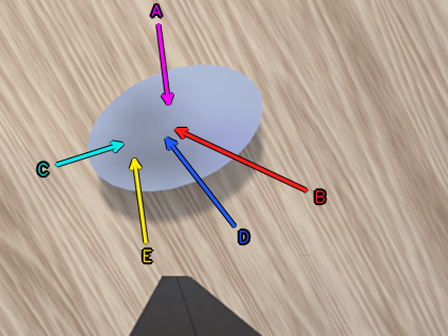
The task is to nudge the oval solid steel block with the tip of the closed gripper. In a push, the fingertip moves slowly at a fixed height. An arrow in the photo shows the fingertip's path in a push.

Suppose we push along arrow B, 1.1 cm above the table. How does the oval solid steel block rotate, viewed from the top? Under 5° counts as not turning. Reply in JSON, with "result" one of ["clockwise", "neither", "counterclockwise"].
{"result": "neither"}
